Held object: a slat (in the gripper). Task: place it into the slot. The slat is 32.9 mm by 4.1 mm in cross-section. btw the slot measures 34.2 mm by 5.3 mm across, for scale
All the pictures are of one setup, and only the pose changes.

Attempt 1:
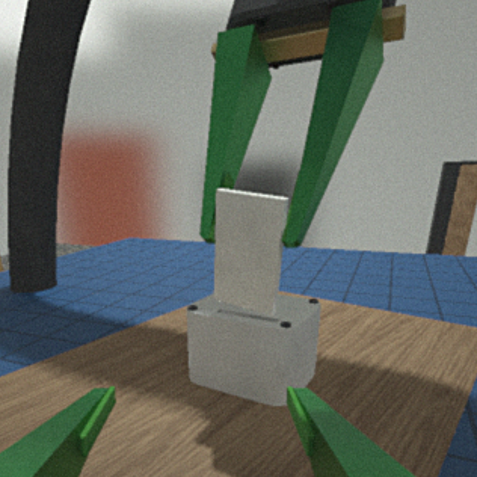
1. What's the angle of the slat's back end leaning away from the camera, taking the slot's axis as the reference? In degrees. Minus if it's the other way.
-7
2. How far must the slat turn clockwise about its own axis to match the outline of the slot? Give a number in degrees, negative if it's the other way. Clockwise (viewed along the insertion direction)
-3
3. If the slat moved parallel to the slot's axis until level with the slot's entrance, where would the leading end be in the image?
[243, 317]
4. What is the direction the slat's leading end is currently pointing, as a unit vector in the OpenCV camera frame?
[-0.02, 0.86, 0.51]

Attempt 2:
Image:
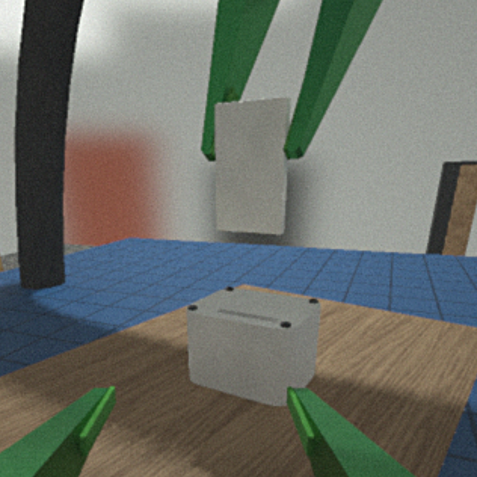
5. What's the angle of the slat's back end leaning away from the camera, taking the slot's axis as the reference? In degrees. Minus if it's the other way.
0
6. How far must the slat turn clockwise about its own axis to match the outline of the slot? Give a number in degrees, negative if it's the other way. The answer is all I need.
0
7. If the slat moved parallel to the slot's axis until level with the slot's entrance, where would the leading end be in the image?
[247, 315]
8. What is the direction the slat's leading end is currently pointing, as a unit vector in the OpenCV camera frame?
[0.01, 0.92, 0.39]

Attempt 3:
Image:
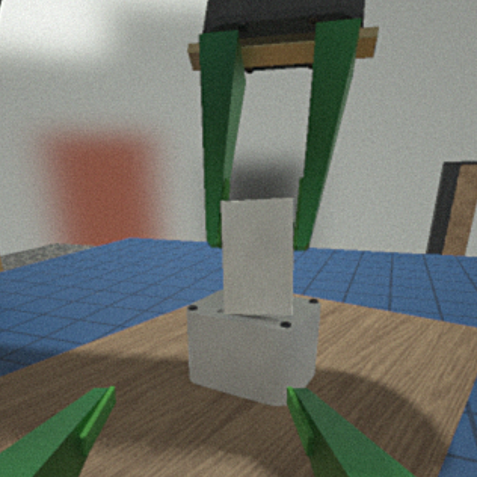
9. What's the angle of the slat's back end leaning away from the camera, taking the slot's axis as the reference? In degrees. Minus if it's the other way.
+8
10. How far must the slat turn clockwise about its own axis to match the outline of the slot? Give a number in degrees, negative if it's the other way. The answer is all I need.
+14
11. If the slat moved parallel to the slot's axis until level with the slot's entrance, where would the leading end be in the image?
[257, 320]
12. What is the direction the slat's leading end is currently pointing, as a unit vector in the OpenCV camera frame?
[0.03, 0.96, 0.26]

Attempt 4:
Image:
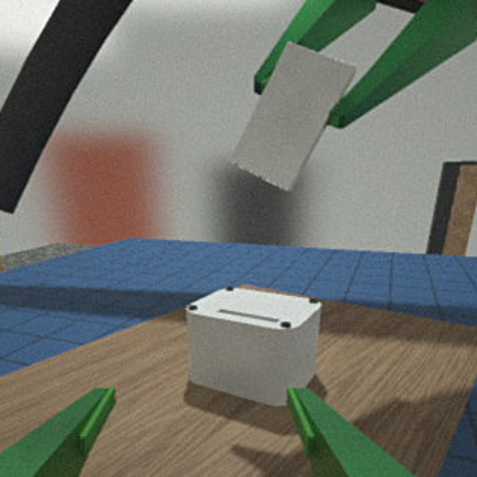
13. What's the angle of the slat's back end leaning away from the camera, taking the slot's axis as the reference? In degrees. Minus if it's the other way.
+6
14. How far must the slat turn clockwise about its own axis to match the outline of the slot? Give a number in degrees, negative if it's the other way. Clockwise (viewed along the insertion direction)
0
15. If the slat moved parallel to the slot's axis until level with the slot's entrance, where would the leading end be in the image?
[255, 310]
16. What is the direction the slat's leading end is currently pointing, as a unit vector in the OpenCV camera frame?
[-0.46, 0.83, 0.30]

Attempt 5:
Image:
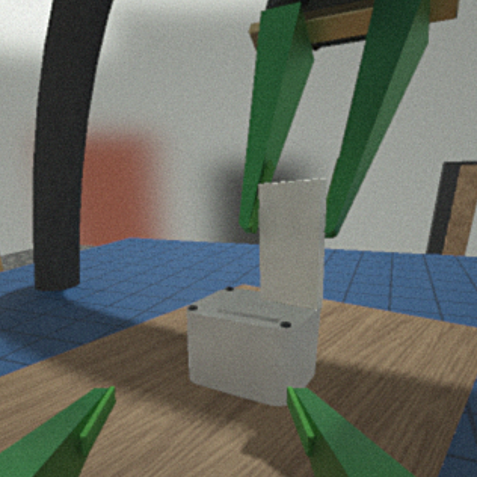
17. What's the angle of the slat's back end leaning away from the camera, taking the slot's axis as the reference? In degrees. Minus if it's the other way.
+4
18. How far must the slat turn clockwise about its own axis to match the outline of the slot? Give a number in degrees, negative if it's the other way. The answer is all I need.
-18
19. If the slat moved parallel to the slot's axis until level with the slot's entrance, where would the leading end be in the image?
[288, 324]
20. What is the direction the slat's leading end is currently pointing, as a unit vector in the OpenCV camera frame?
[0.05, 0.94, 0.33]

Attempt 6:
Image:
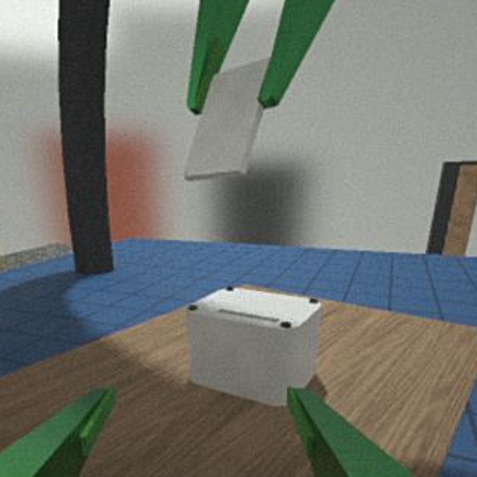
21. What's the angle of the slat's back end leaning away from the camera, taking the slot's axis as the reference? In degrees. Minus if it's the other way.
+29
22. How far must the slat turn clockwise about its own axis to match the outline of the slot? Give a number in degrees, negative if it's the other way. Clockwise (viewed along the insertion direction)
-10
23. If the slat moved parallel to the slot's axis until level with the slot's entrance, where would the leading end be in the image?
[214, 315]
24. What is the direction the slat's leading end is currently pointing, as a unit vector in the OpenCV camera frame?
[-0.28, 0.96, -0.09]

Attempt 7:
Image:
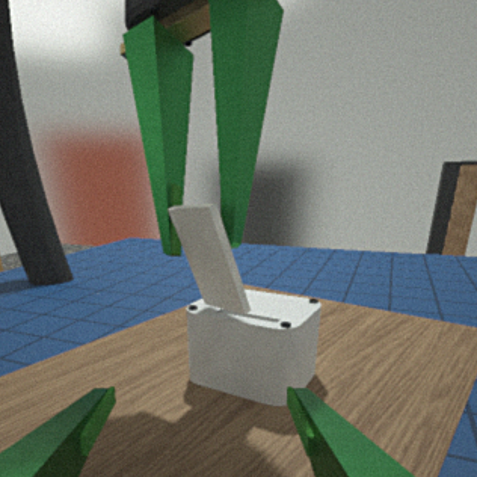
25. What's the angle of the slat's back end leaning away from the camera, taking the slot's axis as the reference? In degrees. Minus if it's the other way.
-9
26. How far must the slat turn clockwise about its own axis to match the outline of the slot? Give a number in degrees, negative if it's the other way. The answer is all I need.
-21
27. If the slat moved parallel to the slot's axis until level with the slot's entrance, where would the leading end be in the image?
[227, 314]
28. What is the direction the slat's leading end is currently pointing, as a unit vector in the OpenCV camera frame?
[0.32, 0.81, 0.49]

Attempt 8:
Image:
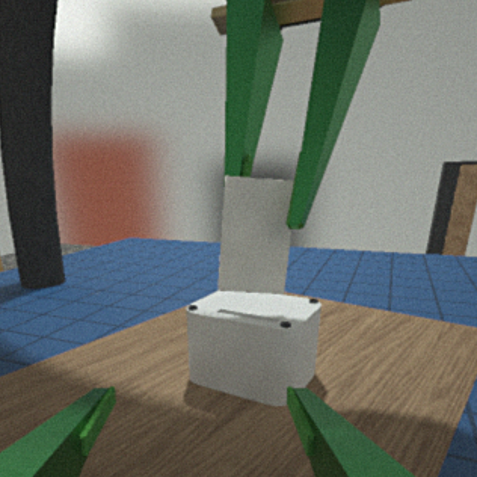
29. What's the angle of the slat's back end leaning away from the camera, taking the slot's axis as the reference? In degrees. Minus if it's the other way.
+5
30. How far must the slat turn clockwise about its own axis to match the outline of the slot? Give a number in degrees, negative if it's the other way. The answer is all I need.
+32
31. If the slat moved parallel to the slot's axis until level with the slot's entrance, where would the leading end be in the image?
[250, 313]
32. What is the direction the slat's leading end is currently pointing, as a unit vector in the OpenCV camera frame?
[-0.06, 0.95, 0.32]
